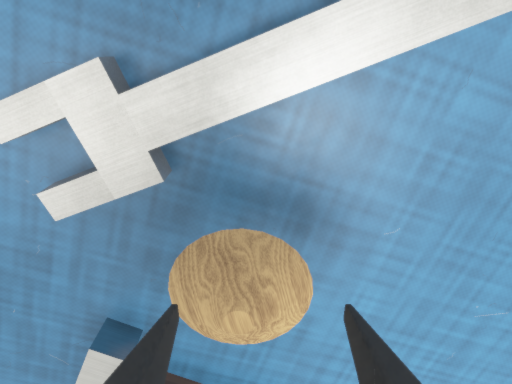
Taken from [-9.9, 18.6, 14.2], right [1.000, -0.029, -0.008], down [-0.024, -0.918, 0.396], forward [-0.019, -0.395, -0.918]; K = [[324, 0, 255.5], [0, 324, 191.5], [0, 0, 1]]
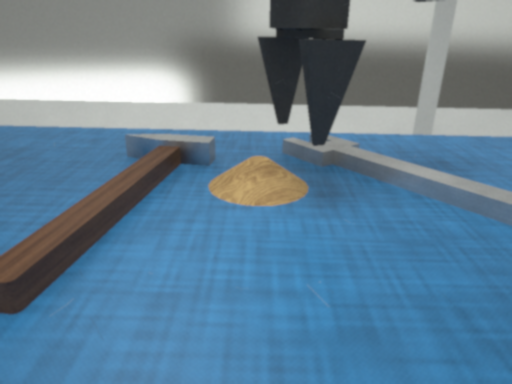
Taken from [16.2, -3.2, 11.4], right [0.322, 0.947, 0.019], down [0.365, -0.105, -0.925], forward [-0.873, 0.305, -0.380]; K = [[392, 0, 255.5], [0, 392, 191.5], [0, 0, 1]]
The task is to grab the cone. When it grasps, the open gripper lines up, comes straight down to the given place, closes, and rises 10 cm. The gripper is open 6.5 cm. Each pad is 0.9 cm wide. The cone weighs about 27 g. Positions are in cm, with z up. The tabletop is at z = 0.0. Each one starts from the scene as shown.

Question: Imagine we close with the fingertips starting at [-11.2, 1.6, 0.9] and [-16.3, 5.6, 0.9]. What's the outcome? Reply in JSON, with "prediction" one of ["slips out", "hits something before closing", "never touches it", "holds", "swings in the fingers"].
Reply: {"prediction": "never touches it"}

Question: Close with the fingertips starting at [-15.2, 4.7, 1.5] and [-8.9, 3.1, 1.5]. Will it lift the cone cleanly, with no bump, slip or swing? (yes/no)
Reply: no
